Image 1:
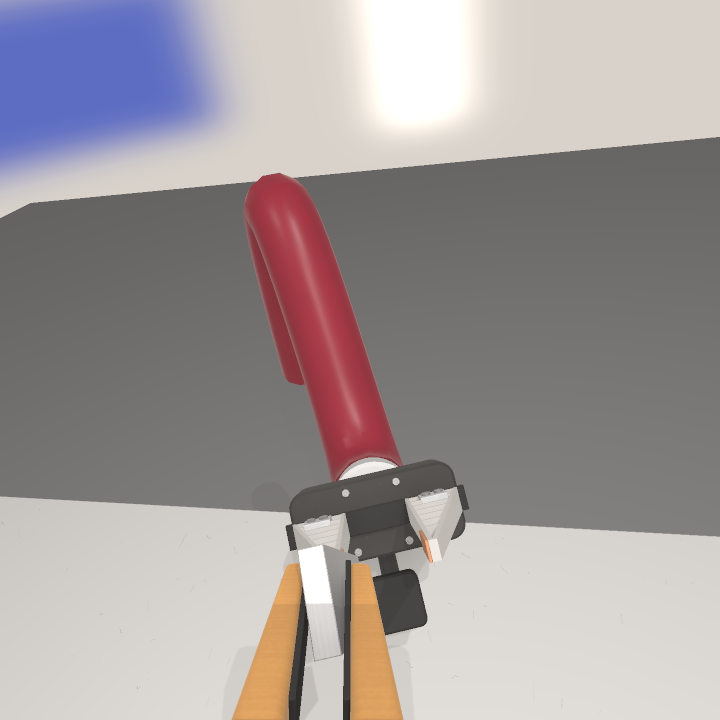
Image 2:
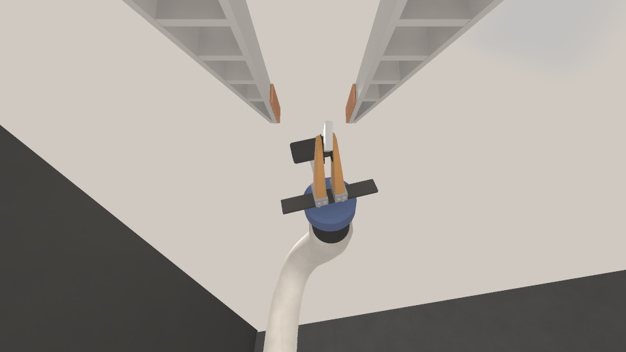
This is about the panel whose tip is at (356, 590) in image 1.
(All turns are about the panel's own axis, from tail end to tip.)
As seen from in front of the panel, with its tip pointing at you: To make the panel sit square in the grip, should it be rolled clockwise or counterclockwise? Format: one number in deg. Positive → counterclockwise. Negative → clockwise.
12
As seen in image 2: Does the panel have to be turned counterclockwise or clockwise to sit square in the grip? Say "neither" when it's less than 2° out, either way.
counterclockwise
